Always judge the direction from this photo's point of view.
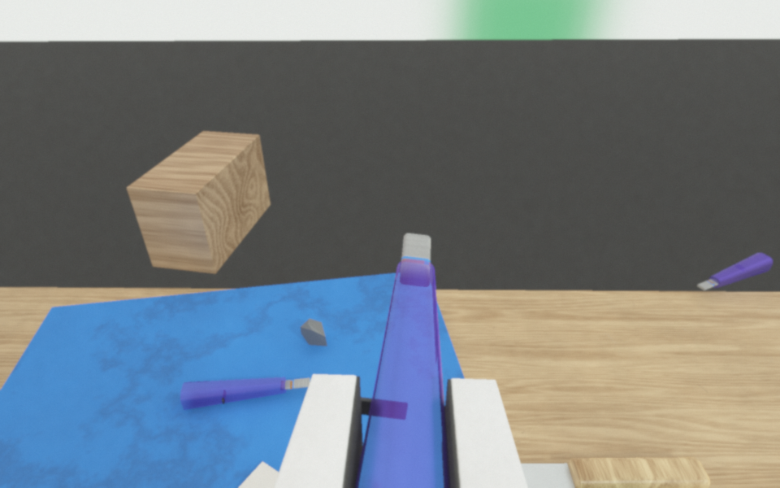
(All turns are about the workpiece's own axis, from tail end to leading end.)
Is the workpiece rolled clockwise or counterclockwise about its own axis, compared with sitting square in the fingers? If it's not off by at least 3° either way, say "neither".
clockwise

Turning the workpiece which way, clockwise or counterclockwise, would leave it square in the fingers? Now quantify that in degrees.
counterclockwise, 5°
